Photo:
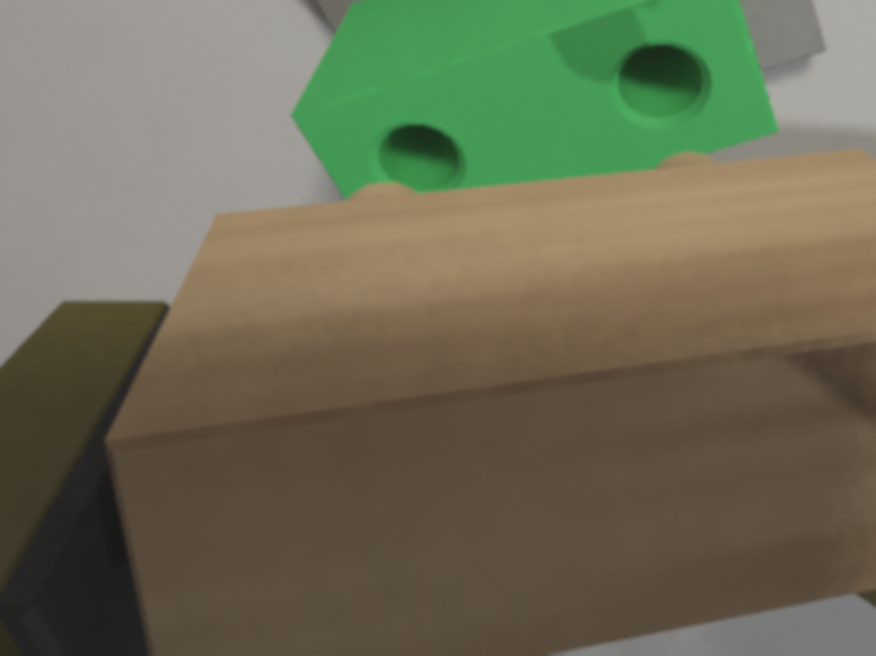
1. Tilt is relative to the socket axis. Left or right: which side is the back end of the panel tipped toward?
Right
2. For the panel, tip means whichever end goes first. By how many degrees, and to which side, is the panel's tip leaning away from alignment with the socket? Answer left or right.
9.8 degrees, left
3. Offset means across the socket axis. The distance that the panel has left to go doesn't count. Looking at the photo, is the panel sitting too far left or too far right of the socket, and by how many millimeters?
Too far right, 1.3 mm
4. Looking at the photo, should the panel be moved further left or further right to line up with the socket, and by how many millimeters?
Further left, 1.3 mm
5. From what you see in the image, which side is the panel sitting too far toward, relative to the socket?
The right
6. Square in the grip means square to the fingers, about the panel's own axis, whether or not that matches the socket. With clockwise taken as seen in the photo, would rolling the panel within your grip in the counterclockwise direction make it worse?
Yes
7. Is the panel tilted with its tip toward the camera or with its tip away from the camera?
It's tilted 16.2° with its tip away from the camera.
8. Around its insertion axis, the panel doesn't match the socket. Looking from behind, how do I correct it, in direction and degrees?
Counter-clockwise by 20.4°
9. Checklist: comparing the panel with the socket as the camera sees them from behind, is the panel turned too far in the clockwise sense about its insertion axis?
Yes
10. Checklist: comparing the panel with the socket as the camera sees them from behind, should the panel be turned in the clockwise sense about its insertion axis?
No
